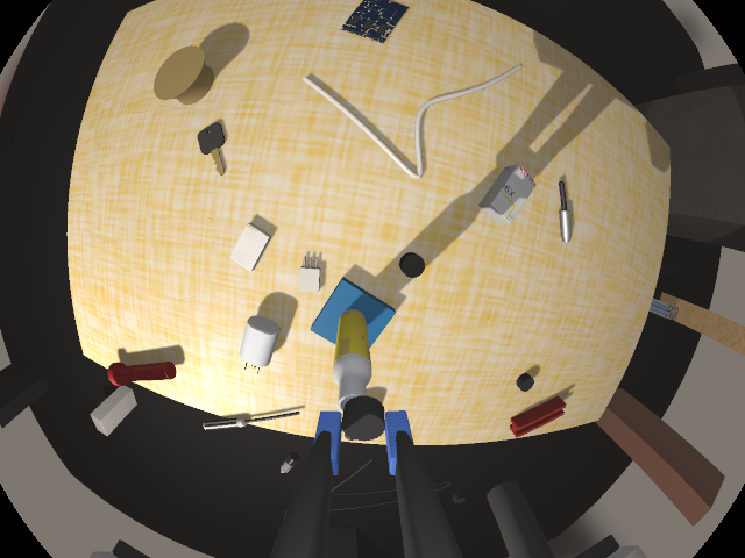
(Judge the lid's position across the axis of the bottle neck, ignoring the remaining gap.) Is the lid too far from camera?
Yes
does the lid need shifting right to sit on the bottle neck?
no
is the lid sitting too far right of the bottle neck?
yes
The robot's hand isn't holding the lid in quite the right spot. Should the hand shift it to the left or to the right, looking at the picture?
It should shift it to the left.
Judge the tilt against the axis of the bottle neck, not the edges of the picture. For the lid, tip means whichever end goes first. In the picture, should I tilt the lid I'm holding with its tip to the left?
Yes
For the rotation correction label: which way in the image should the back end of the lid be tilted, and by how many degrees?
Right, 4.1°
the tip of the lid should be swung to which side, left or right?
left
